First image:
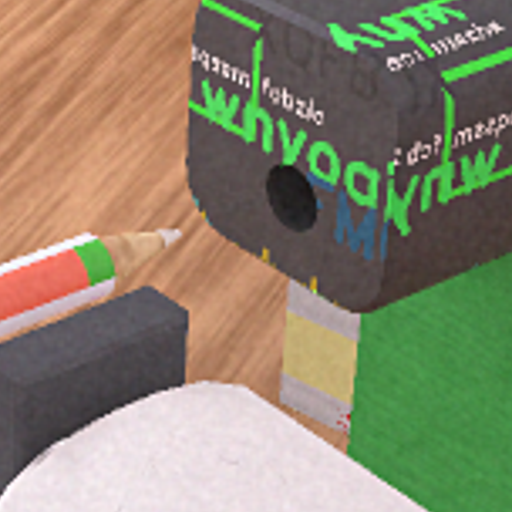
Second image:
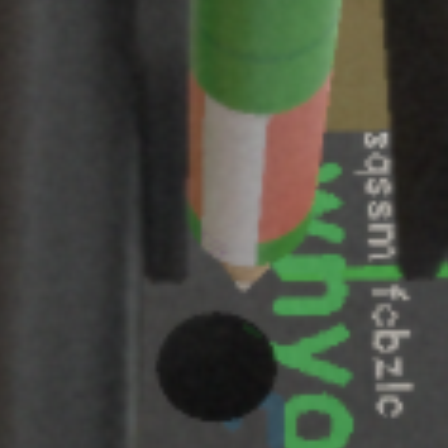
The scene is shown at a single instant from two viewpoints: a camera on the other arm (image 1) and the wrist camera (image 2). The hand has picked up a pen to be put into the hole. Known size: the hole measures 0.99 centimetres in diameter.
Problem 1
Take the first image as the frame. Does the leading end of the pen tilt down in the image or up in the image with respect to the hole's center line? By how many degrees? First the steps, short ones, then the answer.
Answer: Leading end at (179, 232)
20 mm back along its center line: (60, 278)
If it were straight, that would be at (60, 278)
The difference has a component of 0.0 px down in the image
At about 7.9 px/mm, that's 0.0 / 7.9 = 0.0 mm
Its tail end leans asin(0.0 / 20) = 0° that way
Answer: 0°
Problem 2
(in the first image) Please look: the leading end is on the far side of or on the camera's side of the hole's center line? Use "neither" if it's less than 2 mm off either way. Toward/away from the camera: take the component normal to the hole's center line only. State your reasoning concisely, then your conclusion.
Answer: The first image: leading end at (179, 232), hole at (291, 197)
The second image: leading end at (244, 285), hole at (216, 366)
Let g be the gap along the axis, d the offset away from the first image's camera, and s the offset downward in the first image
s ≈ -1.0 mm
In the first image it looks 15.2 mm out along the axis: 0.78 g + 0.63 d = 15.2
In the second image it looks 1.7 mm across the axis (right is positive): -0.66 d - 0.75 s = 1.7
Solving: g = 20.6 mm, d = -1.4 mm
Answer: neither
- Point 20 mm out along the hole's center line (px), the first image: (180, 240)
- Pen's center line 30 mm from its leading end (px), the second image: (256, 109)
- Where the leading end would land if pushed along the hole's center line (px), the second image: (237, 372)
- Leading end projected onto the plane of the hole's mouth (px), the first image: (295, 188)
